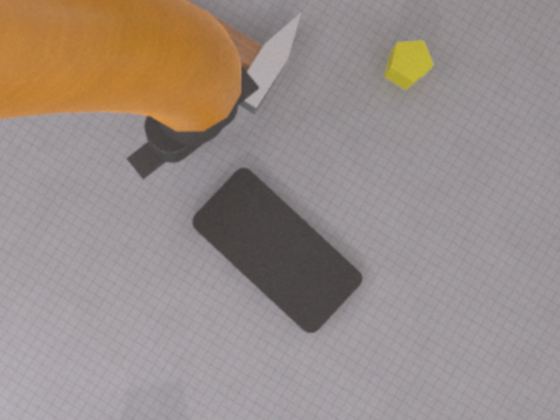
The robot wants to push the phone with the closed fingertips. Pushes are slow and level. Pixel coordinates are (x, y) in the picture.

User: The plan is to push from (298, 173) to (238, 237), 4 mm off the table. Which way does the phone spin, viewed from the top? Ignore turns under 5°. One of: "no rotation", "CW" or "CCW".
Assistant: CCW
